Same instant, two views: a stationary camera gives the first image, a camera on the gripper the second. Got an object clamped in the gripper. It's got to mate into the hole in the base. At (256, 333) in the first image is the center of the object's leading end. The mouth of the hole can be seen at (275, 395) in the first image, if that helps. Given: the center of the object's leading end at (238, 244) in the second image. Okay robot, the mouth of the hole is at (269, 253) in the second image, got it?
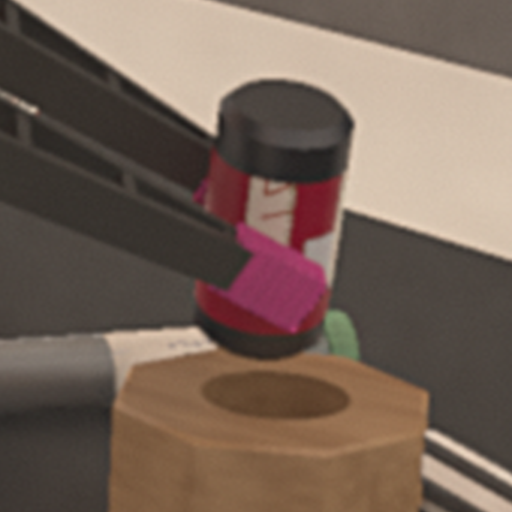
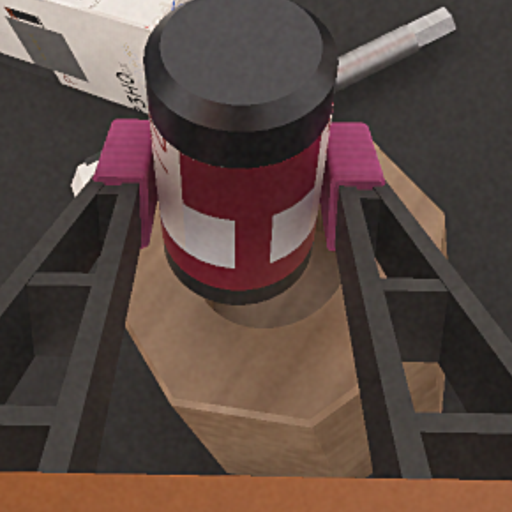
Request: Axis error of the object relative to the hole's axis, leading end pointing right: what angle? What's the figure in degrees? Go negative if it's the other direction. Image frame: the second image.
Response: -13
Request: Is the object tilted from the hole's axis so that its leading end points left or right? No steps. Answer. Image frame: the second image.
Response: Left
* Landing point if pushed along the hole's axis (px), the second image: (251, 274)
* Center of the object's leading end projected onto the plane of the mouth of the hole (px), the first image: (253, 388)
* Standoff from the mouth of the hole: 9.9 mm
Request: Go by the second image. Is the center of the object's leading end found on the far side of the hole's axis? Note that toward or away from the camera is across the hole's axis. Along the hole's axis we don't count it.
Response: No
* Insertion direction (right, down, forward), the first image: [-0.10, 0.91, 0.40]
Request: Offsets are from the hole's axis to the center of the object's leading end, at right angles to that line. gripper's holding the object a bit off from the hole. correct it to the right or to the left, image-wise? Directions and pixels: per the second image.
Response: to the right
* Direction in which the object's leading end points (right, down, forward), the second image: [-0.01, 0.63, 0.77]
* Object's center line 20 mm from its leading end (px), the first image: (271, 228)
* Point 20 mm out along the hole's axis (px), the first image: (282, 281)
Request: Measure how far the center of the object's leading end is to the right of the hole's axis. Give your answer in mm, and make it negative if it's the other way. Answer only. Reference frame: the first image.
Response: -3.9
